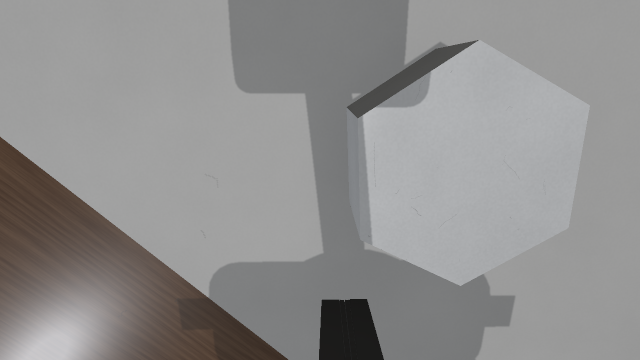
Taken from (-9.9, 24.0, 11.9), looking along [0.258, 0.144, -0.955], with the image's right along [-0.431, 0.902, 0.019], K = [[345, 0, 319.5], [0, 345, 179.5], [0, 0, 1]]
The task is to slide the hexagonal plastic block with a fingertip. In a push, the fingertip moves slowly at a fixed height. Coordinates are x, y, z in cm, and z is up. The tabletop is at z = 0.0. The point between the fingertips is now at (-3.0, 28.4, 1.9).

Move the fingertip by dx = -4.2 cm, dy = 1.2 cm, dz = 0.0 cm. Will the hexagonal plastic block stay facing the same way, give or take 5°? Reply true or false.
false

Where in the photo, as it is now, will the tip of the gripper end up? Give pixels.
(436, 231)

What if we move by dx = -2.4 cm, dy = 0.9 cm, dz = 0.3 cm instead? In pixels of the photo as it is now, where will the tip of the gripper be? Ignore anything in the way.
(403, 278)

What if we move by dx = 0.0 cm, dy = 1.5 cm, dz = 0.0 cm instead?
(380, 334)

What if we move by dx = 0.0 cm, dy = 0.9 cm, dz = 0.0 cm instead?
(367, 329)
